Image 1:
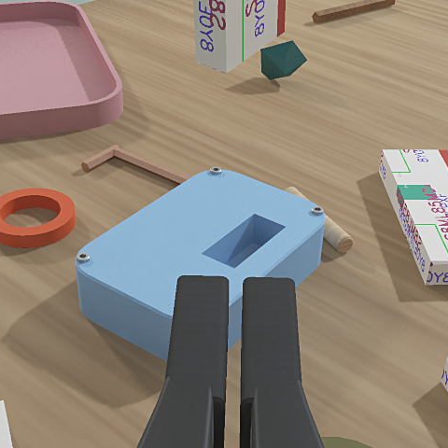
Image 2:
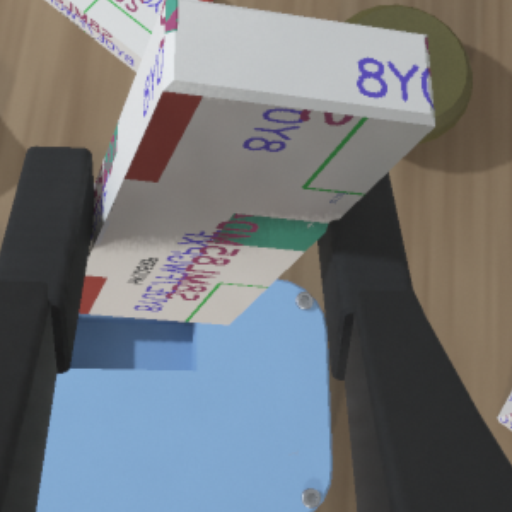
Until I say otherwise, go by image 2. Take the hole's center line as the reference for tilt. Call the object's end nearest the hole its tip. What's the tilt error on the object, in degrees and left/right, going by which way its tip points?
8° left
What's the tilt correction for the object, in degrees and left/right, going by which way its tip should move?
8° right
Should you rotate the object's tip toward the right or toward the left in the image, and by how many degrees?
Toward the right, 8°
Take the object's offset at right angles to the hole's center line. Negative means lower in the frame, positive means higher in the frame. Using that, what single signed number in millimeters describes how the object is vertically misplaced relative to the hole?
-4 mm
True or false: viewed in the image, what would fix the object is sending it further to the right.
False
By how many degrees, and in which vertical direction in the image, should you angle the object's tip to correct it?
3° up
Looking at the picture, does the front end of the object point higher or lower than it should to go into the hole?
lower
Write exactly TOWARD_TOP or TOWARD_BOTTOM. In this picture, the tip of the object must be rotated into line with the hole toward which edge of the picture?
TOWARD_TOP
